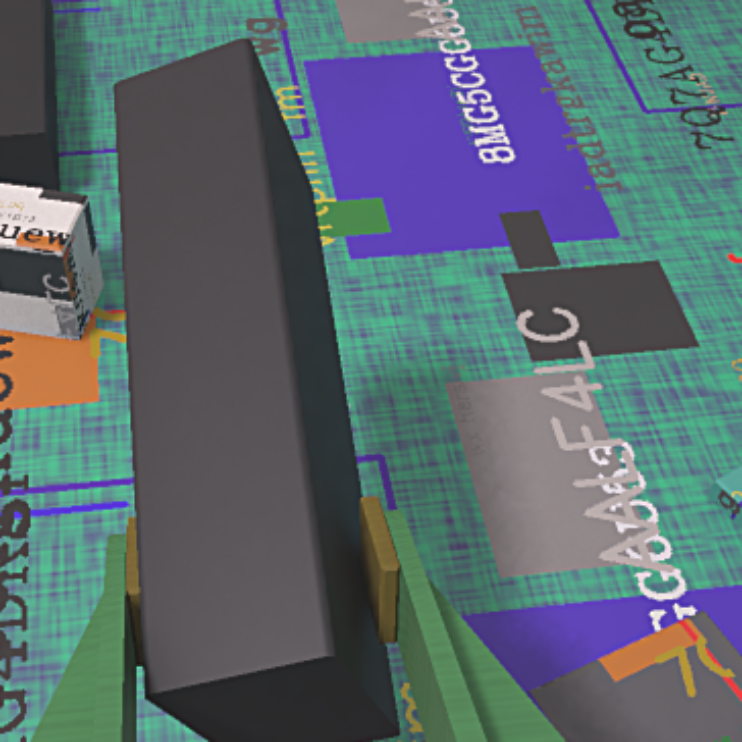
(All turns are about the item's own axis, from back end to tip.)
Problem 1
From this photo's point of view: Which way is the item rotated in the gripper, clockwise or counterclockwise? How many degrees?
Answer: counterclockwise, 19°

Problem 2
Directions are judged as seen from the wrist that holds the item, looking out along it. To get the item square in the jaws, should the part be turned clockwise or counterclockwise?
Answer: clockwise
